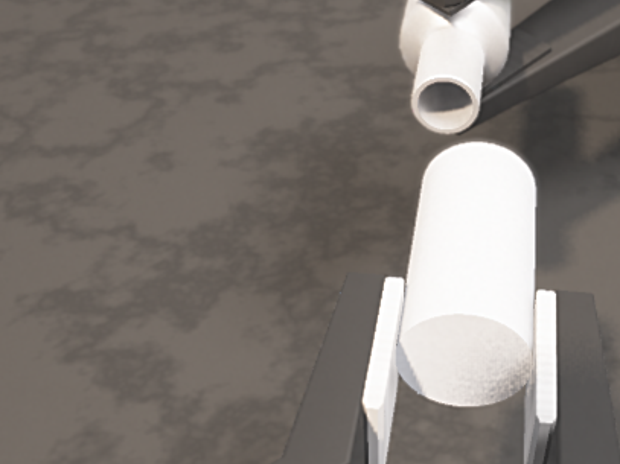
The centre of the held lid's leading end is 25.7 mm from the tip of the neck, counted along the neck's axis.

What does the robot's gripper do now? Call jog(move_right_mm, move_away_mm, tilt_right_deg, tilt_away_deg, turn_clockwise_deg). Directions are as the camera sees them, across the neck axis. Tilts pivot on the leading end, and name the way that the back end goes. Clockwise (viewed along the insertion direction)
jog(-6.0, 4.6, 0, 0, 0)
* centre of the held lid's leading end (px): [478, 189]
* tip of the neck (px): [445, 105]
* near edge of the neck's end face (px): [448, 75]
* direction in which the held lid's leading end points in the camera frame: [0.05, -0.70, 0.71]
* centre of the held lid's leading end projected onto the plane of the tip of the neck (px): [487, 84]
